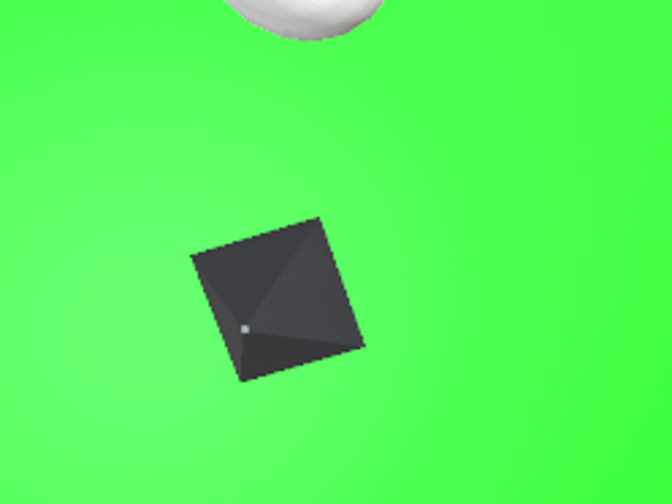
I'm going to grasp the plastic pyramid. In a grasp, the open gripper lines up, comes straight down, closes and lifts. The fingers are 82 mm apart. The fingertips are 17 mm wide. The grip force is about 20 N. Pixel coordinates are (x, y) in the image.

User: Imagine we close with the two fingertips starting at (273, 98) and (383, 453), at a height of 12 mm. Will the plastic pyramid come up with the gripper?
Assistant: No
